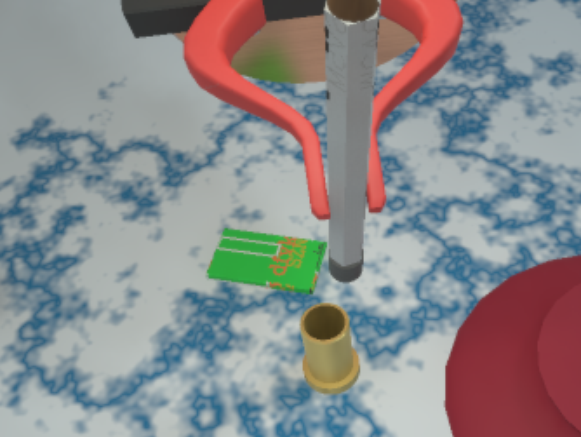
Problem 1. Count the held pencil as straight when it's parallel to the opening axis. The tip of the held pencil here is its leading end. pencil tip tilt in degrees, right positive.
-3.1
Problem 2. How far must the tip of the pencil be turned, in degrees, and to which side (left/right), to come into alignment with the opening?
3.1 degrees, right
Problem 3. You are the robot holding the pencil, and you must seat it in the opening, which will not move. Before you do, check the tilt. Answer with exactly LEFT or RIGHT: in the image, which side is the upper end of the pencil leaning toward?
RIGHT
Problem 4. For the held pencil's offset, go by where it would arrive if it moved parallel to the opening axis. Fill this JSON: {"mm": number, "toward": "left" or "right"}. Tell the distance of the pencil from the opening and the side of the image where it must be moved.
{"mm": 8, "toward": "left"}
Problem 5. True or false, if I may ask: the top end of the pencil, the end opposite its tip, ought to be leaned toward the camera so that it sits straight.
False
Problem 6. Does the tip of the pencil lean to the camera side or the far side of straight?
It leans to the far side, by 9.4°.
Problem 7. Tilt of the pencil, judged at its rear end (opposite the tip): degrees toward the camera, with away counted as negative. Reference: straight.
9.4°
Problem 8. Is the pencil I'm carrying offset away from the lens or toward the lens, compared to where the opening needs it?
It's offset away from the lens.
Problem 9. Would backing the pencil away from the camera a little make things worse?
Yes
